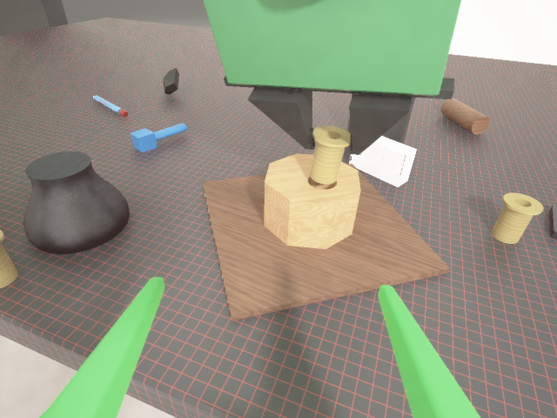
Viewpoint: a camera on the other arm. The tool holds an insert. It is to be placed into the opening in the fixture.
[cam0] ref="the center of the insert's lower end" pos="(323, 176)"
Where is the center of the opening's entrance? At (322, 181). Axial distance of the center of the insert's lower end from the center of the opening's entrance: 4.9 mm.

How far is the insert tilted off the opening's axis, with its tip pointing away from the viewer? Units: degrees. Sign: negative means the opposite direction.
3
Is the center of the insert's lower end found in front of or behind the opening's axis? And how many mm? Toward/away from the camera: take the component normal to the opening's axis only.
in front, 0.4 mm
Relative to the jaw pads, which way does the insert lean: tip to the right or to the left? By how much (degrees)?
left, 10 degrees
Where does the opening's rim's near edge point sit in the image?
(321, 189)
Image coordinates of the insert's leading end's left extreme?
(309, 173)
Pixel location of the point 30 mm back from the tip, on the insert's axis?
(331, 139)
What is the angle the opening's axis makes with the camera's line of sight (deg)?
59 degrees
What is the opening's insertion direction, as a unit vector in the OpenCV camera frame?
[-0.03, 0.81, 0.59]
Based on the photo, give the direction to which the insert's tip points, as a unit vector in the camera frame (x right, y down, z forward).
[-0.11, 0.77, 0.63]
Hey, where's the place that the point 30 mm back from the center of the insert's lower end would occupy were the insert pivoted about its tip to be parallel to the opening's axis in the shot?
(327, 138)
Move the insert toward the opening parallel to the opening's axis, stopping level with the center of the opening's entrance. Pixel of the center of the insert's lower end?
(322, 181)
